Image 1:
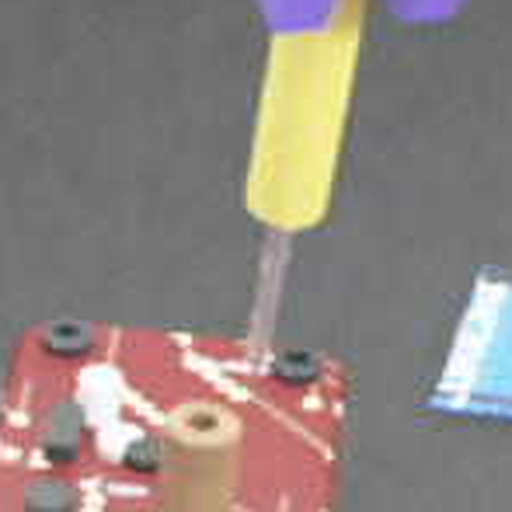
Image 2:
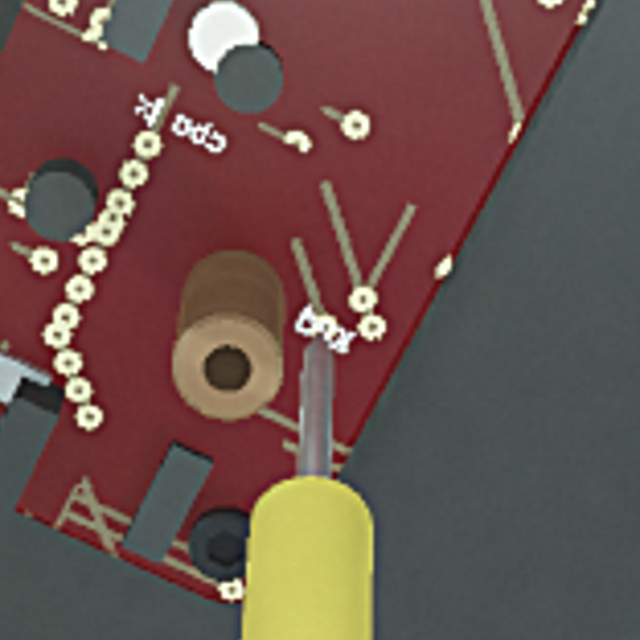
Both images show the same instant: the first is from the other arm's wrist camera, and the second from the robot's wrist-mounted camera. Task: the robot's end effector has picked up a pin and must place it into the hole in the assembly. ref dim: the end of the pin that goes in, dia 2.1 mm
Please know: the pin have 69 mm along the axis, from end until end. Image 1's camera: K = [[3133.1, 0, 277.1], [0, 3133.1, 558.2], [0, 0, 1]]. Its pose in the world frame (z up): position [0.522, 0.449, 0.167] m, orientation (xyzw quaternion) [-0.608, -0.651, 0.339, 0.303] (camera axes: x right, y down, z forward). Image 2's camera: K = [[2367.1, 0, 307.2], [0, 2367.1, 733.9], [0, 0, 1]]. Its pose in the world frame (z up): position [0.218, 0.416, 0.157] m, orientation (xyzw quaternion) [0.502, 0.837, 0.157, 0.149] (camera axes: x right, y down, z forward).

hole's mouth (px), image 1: (202, 421)
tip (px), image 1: (252, 380)
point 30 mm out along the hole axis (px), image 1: (226, 152)
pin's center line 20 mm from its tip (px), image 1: (280, 230)
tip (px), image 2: (320, 332)
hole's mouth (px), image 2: (227, 369)
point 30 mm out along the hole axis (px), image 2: (213, 534)
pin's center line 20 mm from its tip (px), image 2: (312, 494)
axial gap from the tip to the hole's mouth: 1.8 mm
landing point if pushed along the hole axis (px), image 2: (319, 324)
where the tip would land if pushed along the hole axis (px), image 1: (250, 395)
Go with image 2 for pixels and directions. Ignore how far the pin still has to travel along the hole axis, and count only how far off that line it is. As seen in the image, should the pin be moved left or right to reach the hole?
Left
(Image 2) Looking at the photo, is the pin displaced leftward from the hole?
No
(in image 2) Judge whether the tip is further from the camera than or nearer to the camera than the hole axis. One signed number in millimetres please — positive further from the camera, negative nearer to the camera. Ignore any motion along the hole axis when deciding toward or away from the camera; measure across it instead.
-3.4
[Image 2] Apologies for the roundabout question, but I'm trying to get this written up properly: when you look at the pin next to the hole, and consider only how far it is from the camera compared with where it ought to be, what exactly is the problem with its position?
It's too close to the camera
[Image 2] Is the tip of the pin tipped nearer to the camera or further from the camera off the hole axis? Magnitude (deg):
12 degrees nearer
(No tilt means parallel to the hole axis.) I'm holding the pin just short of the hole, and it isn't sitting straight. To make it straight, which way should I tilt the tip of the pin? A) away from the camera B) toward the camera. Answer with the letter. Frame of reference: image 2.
A
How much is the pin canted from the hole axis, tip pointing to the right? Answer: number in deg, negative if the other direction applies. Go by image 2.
1
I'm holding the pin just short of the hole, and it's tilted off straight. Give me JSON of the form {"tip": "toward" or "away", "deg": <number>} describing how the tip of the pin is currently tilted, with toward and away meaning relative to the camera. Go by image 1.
{"tip": "away", "deg": 11}
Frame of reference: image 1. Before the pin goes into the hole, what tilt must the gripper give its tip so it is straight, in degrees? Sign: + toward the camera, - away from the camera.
+11°
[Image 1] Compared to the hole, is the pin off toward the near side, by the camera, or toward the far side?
Toward the far side, 5.5 mm.
